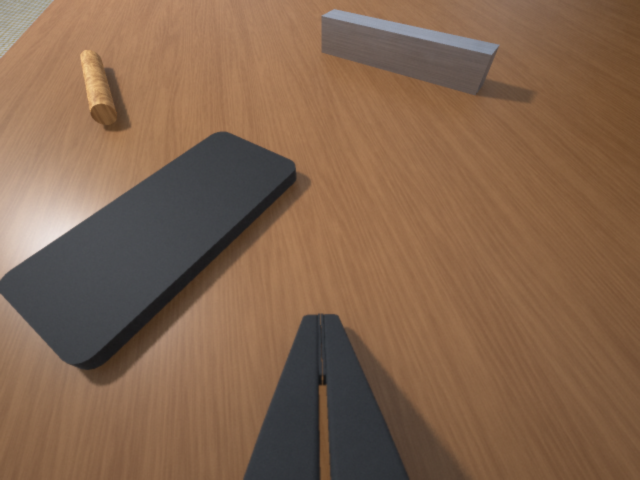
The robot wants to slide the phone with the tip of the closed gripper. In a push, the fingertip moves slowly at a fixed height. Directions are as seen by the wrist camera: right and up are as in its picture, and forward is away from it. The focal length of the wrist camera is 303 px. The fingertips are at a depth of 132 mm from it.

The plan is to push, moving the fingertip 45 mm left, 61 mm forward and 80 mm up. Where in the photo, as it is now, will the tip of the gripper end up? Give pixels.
(250, 167)

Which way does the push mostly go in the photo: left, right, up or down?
up

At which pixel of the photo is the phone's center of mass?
(171, 220)

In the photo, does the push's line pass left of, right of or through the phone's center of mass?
Right of it

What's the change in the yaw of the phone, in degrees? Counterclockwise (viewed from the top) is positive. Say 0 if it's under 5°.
22

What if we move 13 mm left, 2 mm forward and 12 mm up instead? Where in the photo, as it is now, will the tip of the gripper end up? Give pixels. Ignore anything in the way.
(291, 288)

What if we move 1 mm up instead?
(320, 315)
